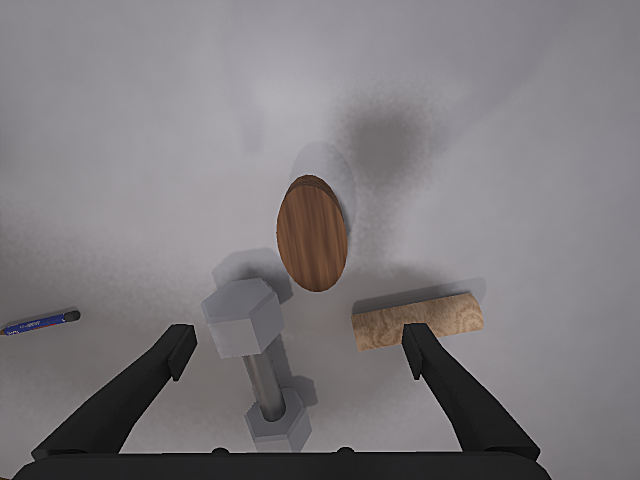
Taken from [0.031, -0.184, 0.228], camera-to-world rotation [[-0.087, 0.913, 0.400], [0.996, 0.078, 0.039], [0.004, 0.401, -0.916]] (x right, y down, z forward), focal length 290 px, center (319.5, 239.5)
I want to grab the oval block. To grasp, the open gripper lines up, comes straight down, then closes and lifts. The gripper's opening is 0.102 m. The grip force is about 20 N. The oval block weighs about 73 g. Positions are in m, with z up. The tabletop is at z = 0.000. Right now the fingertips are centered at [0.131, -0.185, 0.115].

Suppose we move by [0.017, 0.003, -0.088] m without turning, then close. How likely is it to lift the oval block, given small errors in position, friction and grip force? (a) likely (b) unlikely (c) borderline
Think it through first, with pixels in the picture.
Open fingertips: [244, 274] and [372, 273]
Their height above the table: 0.027 m
Way in: clear.
The fingers overlap it by 0.009 m from their tips.
Width at the pads: 0.038 m
Once gripped, the pads press on it about 25° from head-on.
Weight: about 73 g
Center of mass: [312, 233], 0.031 m horizontally from the middle of where it's gripped
The pads can hold that.
Answer: a

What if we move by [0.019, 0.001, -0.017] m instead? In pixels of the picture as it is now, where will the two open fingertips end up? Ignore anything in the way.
[211, 338] and [388, 337]

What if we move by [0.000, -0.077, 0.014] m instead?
[5, 344] and [237, 343]

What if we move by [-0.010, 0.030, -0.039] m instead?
[270, 279] and [437, 279]

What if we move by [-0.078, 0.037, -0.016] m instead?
[280, 175] and [510, 175]
